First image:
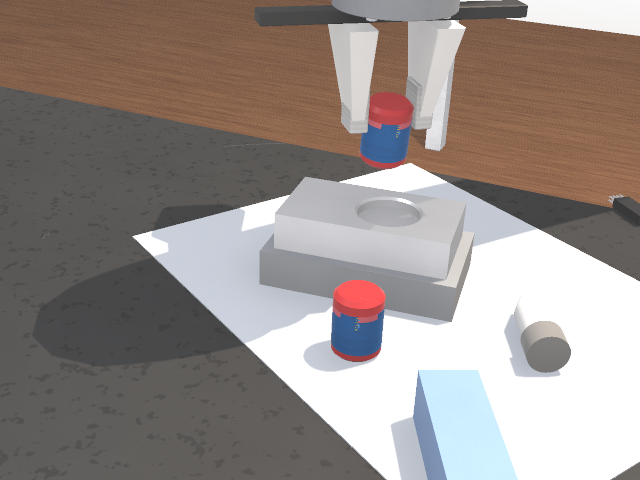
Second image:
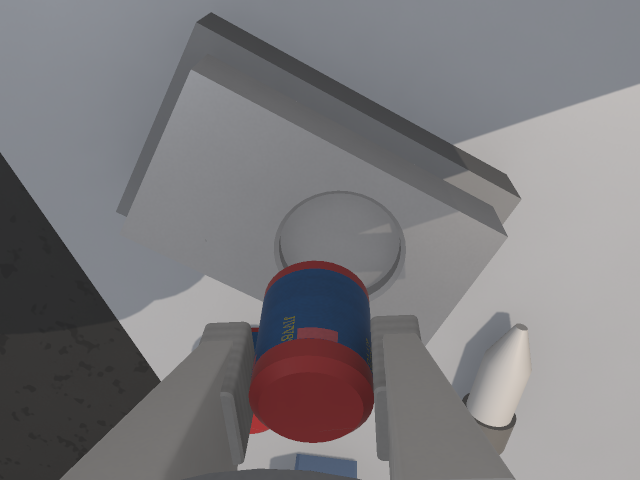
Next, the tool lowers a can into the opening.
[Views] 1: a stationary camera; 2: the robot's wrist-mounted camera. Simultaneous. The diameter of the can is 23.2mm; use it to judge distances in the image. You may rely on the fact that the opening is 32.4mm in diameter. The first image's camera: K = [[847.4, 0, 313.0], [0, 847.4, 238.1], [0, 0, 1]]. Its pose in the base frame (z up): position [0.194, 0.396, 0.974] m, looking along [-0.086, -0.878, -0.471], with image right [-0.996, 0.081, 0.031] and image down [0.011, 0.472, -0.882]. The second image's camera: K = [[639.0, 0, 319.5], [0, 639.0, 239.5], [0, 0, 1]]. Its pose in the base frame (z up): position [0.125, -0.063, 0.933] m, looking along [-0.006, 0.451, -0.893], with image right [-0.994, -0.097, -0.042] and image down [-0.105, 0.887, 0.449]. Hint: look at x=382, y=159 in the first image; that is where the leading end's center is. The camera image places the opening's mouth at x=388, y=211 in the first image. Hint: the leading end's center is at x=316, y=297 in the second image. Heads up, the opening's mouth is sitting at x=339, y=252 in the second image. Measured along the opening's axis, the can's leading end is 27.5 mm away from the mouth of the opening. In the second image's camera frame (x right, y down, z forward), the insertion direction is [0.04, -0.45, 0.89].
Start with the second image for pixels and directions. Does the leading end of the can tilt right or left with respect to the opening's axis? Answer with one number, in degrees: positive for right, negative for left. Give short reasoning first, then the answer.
Leading end at x=316, y=297
30 mm back along its center line: x=311, y=401
If it were straight, that would be at x=309, y=384
The difference has a component of 2.8 px right
At about 5.47 px/mm, that's 2.8 / 5.47 = 0.5 mm
Its back end leans asin(0.5 / 30) = 1° that way, so its leading end points left
So: -1
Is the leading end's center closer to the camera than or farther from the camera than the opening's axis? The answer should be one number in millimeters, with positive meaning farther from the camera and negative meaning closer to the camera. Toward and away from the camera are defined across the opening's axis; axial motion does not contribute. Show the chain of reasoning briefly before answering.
The second image: leading end at x=316, y=297, opening at x=339, y=252
The first image: leading end at x=382, y=159, opening at x=388, y=211
Let g be the gap along the axis, d the offset away from the second image's camera, and s the offset to the right in the second image
s ≈ -4.8 mm
In the second image it looks 10.2 mm out along the axis: 0.47 g + 0.88 d + 0.03 s = 10.2
In the first image it looks 25.4 mm out along the axis: 0.9 g - 0.42 d + 0.11 s = 25.4
Solving: g = 27.5 mm, d = -2.9 mm
So: -2.9
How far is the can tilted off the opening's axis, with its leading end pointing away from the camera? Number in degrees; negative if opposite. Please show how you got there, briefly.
If it were straight, the can would be seen about 32° from end-on
It's seen about 40° from end-on
Its back end leans 40 - 32 = 8° farther from the camera, so its leading end points closer to the camera
So: -8
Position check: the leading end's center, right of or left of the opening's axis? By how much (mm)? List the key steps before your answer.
Leading end at x=316, y=297, opening at x=339, y=252
Gap along the axis ≈ 27.5 mm
Pushed straight in, it lands at x=321, y=241
Its miss has a component of 18.3 px left
Scale that way ≈ 3.81 px/mm
Offset = 18.3 / 3.81 = 4.8 mm
So: Left, 4.8 mm
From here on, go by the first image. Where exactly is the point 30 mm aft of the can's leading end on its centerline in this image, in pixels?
x=389, y=104
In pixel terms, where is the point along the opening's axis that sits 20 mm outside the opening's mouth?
x=391, y=175
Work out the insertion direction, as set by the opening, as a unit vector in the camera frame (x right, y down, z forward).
[-0.03, 0.88, 0.47]
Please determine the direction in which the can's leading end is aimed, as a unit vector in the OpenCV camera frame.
[-0.07, 0.81, 0.59]
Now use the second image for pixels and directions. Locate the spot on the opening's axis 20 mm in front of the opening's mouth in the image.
x=338, y=291
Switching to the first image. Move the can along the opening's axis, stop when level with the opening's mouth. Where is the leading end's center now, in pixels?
x=378, y=209
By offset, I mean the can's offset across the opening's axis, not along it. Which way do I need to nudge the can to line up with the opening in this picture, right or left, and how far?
Right, 5.3 mm
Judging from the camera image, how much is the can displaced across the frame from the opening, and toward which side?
5.3 mm toward the left
